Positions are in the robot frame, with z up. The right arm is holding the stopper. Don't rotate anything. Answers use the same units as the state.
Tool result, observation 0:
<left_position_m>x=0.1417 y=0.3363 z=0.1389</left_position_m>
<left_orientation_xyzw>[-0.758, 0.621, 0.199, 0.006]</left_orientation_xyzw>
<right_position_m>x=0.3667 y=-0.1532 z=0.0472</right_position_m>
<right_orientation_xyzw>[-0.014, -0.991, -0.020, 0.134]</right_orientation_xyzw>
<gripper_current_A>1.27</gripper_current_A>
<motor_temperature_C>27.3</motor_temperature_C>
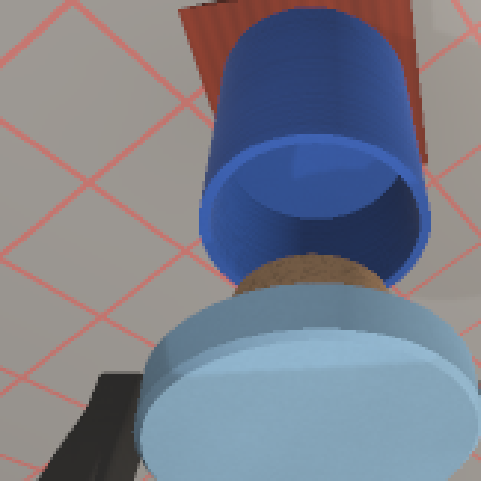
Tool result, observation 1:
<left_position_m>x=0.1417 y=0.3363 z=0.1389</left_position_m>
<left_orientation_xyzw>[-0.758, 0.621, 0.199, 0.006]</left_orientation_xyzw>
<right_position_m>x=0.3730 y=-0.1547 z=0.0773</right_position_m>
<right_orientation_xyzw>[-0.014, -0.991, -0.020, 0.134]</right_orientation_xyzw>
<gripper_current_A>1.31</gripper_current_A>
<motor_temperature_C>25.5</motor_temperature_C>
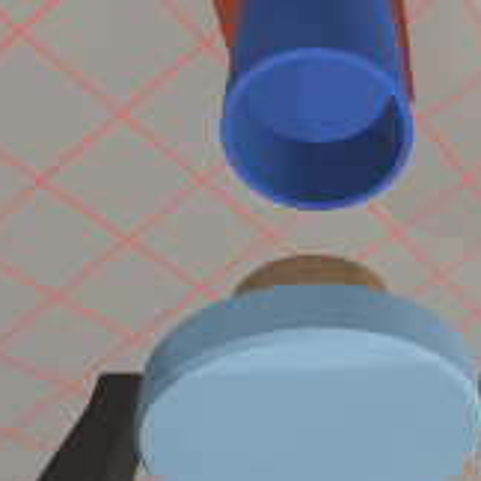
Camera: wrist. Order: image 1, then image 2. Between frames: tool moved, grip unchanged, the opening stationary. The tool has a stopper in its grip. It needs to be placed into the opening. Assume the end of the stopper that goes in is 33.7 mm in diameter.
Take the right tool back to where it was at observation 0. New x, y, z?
x=0.3667 y=-0.1532 z=0.0472

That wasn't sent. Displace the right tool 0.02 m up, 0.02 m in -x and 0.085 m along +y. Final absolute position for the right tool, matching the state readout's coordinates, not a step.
x=0.3530 y=-0.0697 z=0.0973
